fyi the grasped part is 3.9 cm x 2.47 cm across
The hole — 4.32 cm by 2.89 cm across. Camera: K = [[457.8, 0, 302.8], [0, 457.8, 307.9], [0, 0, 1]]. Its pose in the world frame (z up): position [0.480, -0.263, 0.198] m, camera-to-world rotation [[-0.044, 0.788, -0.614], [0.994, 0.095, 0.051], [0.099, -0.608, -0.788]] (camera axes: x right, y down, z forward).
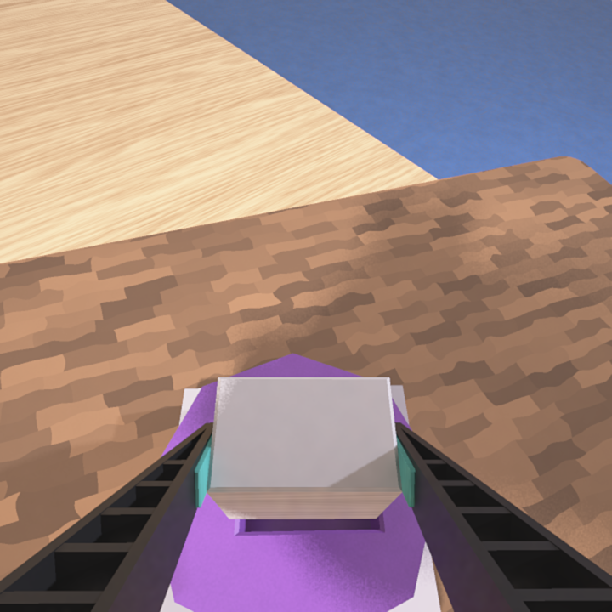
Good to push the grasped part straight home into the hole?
Not yet. Swing the grasped part's tail end 5° farther from the camera, pivoting on its leading end. Move the grasped part 0.18 cm right and 0.37 cm farther from the camera. Then push it straight in.
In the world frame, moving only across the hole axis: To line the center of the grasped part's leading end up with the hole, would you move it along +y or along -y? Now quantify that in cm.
+y, 0.17 cm
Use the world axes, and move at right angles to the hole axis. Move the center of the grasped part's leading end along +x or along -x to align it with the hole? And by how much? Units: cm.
-x, 0.37 cm
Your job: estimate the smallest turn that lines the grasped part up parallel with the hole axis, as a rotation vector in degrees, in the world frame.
[1, -5, -1]
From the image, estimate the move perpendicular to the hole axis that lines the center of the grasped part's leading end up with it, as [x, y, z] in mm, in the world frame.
[-3.7, 1.7, 0.2]
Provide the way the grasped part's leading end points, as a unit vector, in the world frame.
[-0.10, 0.08, -0.99]
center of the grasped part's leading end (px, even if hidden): [302, 471]
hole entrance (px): [308, 481]
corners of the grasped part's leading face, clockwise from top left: [239, 431], [365, 431], [372, 515], [233, 516]
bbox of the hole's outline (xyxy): [238, 436, 380, 531]
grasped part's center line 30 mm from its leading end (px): [303, 440]
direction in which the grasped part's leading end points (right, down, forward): [-0.01, 0.53, 0.85]
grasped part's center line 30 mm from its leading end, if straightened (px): [302, 428]
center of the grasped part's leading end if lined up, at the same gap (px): [309, 458]
